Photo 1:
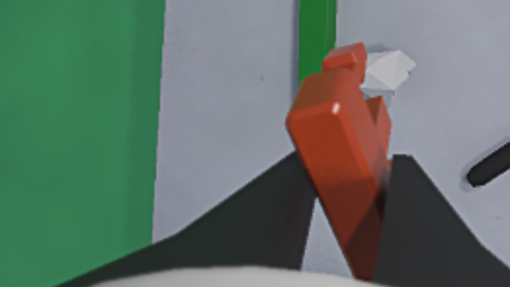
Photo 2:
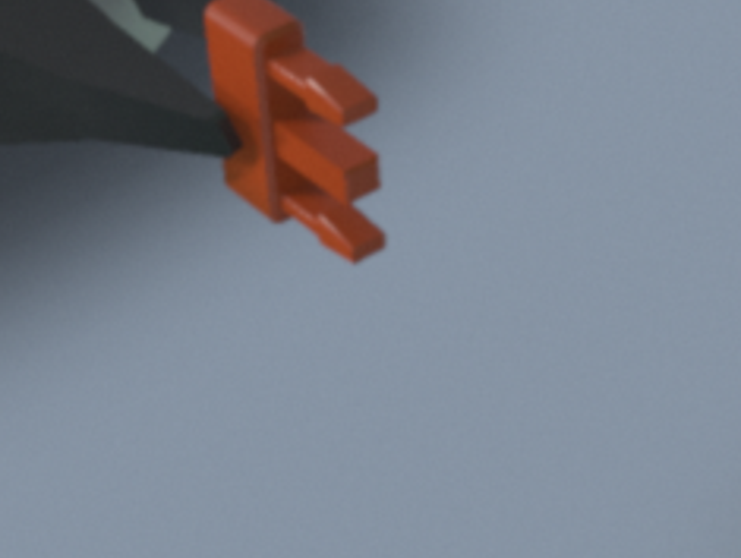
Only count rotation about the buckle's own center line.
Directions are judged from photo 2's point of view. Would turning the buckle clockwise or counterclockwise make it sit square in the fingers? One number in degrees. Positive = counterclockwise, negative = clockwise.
19

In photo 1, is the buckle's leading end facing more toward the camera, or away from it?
away
